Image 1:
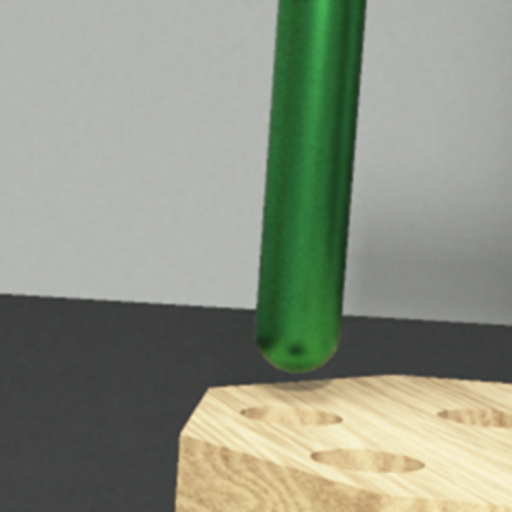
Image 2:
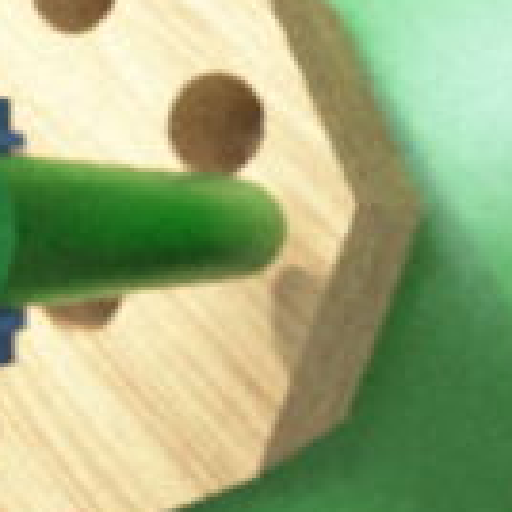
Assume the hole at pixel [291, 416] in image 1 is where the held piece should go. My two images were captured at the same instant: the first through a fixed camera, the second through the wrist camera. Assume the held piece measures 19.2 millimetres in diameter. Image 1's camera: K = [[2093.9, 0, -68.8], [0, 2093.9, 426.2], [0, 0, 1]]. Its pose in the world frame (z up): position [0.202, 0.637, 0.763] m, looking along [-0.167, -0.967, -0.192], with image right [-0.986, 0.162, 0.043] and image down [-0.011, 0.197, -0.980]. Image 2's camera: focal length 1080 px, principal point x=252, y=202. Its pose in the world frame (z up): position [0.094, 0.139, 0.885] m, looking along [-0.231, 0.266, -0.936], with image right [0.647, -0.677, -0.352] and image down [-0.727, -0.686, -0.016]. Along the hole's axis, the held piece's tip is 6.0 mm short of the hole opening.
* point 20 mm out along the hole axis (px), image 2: x=174, y=116
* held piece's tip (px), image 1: x=294, y=371
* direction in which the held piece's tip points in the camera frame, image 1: [-0.04, 0.98, 0.19]
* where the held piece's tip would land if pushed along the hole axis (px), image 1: x=292, y=397
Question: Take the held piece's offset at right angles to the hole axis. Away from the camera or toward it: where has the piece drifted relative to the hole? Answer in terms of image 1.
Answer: Away from it
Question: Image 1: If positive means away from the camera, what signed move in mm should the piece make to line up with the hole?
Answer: -23 mm
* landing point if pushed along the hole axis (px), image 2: x=263, y=227
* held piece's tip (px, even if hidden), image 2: x=253, y=228
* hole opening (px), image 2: x=215, y=125
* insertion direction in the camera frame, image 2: [0.35, 0.02, 0.94]
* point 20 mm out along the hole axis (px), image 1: x=298, y=324
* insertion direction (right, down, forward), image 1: [-0.04, 0.98, 0.19]
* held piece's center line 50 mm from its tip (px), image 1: x=311, y=148
